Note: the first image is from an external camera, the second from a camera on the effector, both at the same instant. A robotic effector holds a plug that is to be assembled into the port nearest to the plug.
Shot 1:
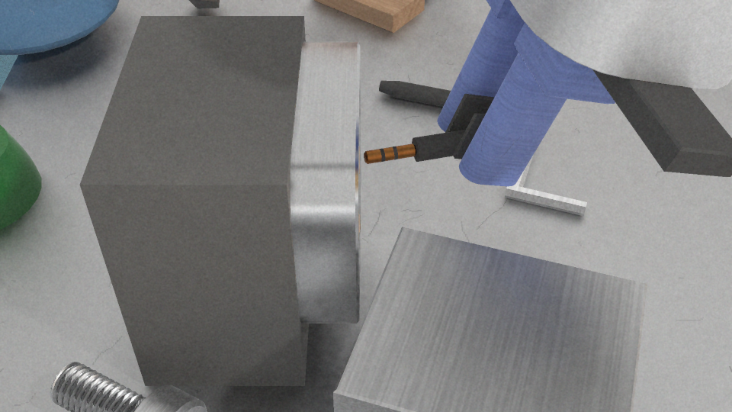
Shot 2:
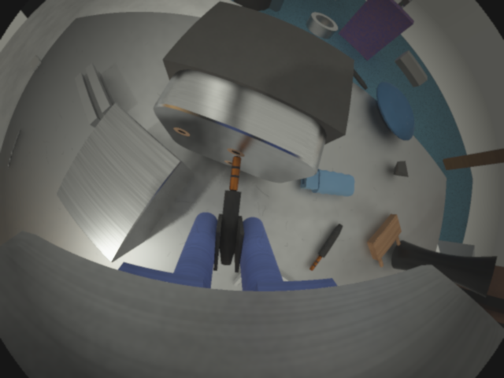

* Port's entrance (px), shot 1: x=359, y=159
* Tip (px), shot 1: x=364, y=157
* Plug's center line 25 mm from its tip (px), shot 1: x=454, y=143
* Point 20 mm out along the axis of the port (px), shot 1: x=435, y=160
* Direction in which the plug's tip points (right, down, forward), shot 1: [-0.97, 0.17, -0.18]
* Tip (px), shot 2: x=237, y=156
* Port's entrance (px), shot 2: x=235, y=152
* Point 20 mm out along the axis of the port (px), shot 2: x=217, y=199
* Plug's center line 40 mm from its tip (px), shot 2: x=226, y=254
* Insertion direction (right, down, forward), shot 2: [0.34, -0.93, 0.11]
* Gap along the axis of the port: 1.3 mm
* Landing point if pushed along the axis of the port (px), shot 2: x=238, y=153
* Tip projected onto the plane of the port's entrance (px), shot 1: x=359, y=157

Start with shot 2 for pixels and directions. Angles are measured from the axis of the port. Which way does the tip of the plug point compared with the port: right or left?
Left

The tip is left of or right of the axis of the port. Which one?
Right

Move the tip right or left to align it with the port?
Left

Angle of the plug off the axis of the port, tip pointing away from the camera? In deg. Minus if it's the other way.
-1
